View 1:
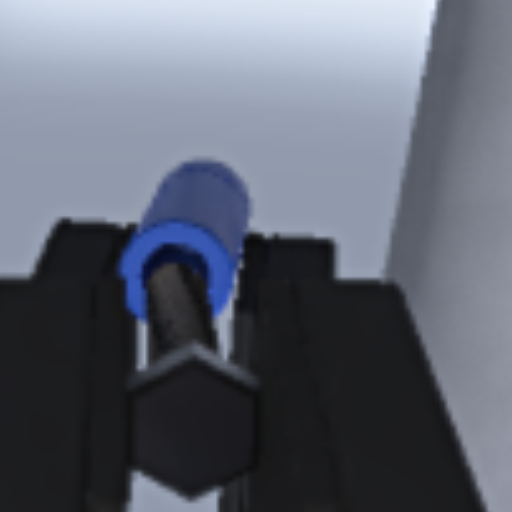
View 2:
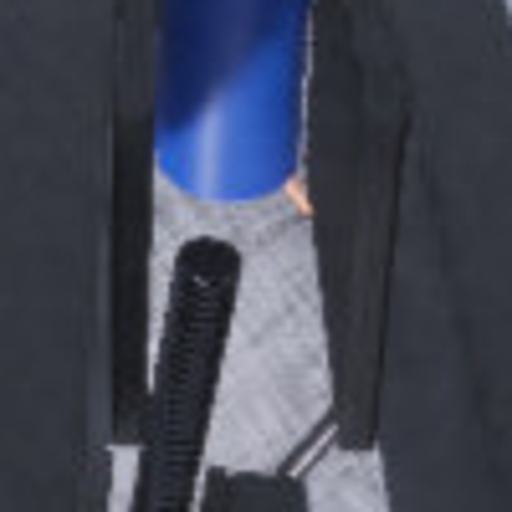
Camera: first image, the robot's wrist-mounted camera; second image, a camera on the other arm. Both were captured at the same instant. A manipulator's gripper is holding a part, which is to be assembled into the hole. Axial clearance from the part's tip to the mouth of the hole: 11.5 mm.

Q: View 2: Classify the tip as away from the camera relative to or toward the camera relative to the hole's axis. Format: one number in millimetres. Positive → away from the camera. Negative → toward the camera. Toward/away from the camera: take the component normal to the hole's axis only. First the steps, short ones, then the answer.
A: View 2: tip at (210, 257), hole at (226, 159)
View 1: tip at (176, 292), hole at (175, 277)
Let g be the gap along the axis, d the offset away from view 2's camera, and s the offset to the right in view 2
s ≈ -1.0 mm
In view 2 it looks 8.3 mm out along the axis: 0.78 g - 0.62 d = 8.3
In view 1 it looks 1.3 mm out along the axis: 0.24 g - 0.92 d + 0.32 s = 1.3
Solving: g = 11.7 mm, d = 1.3 mm
=> 1.3
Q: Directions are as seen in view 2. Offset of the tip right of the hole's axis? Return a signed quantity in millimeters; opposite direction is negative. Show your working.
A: Tip at (210, 257), hole at (226, 159)
Gap along the axis ≈ 11.5 mm
Pushed straight in, it lands at (214, 149)
Its miss has a component of 12.5 px left
Scale that way ≈ 12.56 px/mm
Offset = 12.5 / 12.56 = 1.0 mm
=> -1.0
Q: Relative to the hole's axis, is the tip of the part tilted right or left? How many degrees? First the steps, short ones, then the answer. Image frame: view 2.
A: Tip at (210, 257)
30 mm back along its center line: (163, 490)
If it were straight, that would be at (199, 497)
The difference has a component of 36.1 px left
At about 10.63 px/mm, that's 36.1 / 10.63 = 3.4 mm
Its tail end leans asin(3.4 / 30) = 7° that way, so its tip points right
=> right, 7°
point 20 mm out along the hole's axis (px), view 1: (156, 328)
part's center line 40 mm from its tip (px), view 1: (191, 417)
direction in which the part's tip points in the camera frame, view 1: [0.02, -0.34, 0.94]
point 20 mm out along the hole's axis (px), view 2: (218, 341)
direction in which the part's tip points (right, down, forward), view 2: [0.12, -0.78, -0.61]
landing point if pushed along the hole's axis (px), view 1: (186, 265)
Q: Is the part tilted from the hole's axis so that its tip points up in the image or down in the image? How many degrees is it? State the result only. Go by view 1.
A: down, 1°
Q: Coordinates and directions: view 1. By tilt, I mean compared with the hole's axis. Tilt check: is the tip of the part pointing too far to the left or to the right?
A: left
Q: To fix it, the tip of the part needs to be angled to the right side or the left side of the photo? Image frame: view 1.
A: It needs to be angled to the right side.
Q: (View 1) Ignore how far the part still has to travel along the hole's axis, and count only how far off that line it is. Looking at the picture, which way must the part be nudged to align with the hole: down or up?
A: Down
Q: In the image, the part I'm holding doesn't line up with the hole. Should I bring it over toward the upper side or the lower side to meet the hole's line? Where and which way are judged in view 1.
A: lower
